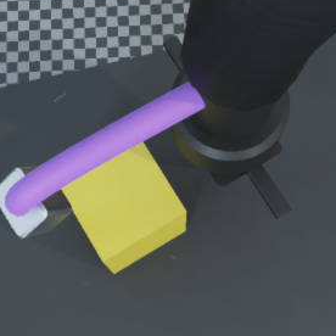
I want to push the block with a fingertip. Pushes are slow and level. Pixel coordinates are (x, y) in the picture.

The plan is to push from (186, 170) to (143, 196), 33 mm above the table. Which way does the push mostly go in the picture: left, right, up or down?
left

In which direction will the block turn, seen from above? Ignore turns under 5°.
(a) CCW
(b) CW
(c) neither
c
